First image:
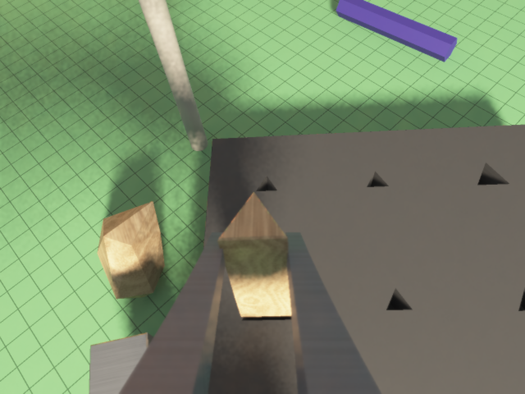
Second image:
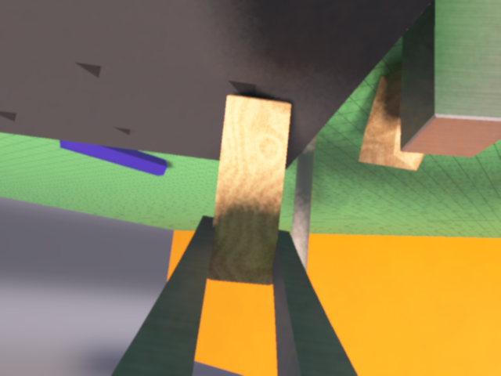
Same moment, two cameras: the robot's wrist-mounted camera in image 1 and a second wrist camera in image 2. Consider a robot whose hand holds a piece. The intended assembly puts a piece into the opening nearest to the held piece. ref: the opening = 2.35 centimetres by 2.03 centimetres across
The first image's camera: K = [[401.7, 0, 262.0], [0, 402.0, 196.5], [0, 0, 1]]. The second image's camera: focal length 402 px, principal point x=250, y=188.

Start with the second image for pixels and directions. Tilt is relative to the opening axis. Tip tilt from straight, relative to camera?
7° toward the camera.
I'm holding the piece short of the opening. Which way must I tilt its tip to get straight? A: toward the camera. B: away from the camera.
B
